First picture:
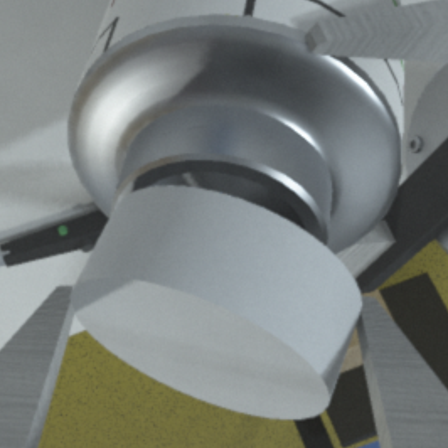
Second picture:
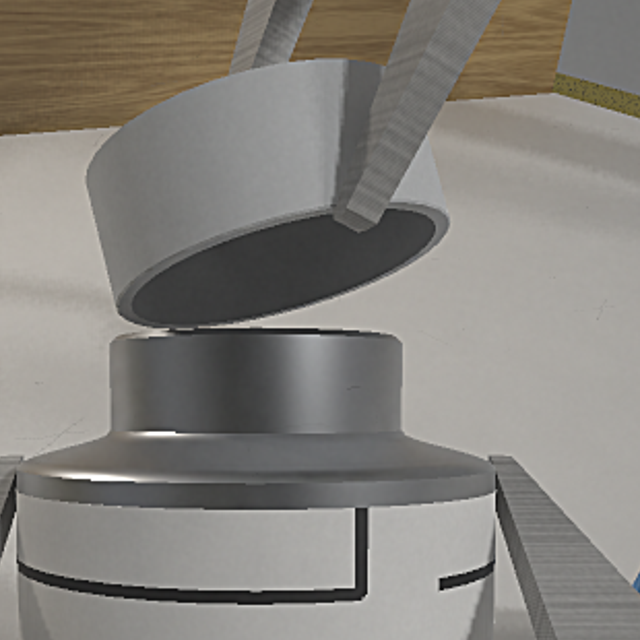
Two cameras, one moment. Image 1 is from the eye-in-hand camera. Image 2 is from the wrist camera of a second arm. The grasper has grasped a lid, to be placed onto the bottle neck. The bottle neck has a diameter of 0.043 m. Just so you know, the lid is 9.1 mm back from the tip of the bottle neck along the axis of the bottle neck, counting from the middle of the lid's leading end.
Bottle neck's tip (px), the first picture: (216, 236)
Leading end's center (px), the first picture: (233, 268)
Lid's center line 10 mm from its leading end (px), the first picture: (213, 313)
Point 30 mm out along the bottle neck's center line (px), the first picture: (191, 367)
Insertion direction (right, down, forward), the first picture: [0.16, -0.80, 0.58]
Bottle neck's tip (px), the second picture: (255, 338)
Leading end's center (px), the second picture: (283, 273)
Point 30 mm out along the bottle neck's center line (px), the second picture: (255, 131)
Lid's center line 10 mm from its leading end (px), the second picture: (266, 208)
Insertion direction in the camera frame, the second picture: [0.00, 1.00, 0.07]
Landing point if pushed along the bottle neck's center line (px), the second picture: (283, 337)
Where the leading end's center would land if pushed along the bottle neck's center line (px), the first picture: (240, 231)
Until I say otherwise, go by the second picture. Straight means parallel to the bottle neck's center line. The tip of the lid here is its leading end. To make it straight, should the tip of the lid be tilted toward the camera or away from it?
The tip should be tilted 8° away from the camera.
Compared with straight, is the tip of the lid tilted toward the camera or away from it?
The tip is tilted 8° toward the camera.
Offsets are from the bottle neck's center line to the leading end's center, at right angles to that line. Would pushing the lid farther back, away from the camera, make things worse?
No
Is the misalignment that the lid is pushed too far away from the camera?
No
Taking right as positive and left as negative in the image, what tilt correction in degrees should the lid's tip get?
-14°
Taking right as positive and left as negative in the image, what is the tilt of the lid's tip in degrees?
14°
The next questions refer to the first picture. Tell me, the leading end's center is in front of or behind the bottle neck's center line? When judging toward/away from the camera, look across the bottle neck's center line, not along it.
In front
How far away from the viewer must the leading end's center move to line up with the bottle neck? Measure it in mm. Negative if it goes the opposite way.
2.7
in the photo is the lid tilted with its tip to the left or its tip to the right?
right
